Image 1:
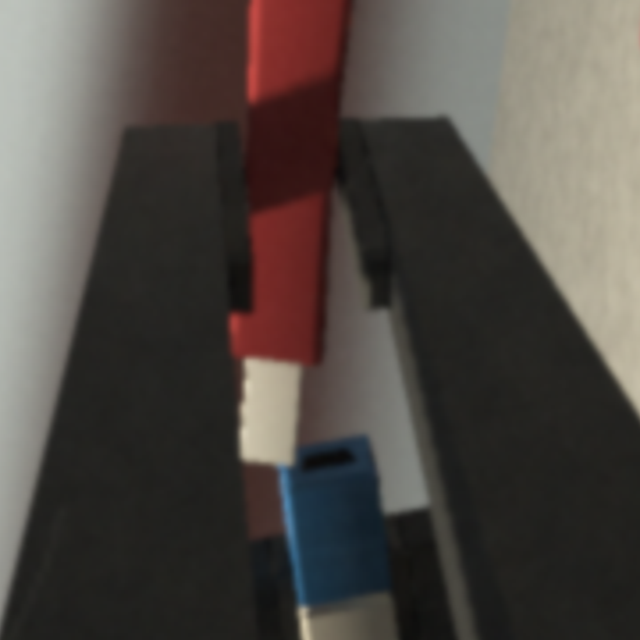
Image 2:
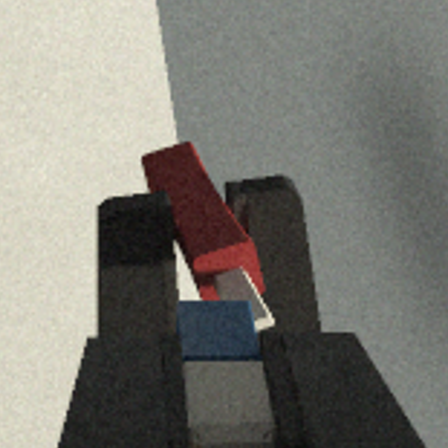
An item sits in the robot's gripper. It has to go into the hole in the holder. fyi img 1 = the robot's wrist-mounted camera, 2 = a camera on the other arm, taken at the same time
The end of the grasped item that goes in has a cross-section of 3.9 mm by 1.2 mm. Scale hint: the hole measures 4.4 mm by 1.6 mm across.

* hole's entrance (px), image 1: (327,459)
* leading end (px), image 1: (267,456)
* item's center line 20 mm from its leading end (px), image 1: (286,213)
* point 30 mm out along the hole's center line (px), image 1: (286,121)
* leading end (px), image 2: (256,325)
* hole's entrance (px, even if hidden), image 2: (213,319)
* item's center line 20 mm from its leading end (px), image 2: (207,236)
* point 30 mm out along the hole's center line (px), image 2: (196,206)
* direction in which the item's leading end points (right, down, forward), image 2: [0.21, 0.26, -0.94]
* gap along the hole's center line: 3.7 mm
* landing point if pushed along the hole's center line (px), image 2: (259,342)
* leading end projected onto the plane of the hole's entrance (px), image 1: (273,496)
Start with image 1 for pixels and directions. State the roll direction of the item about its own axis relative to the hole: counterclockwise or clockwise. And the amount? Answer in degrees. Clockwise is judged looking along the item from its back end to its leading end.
13 deg clockwise
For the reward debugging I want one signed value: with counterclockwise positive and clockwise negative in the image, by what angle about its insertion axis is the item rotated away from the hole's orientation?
-13°
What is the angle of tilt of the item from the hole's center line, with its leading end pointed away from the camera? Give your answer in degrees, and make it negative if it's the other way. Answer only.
-5
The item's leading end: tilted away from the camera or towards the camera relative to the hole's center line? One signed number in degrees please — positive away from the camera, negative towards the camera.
-5
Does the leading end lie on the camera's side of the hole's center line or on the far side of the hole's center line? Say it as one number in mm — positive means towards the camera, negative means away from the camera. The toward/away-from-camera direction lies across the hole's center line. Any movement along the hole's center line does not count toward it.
2.8
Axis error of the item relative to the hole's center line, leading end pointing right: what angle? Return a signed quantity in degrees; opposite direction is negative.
-10
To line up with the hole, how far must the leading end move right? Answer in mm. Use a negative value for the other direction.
4.4
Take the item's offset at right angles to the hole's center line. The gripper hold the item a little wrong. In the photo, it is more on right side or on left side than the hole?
Left side
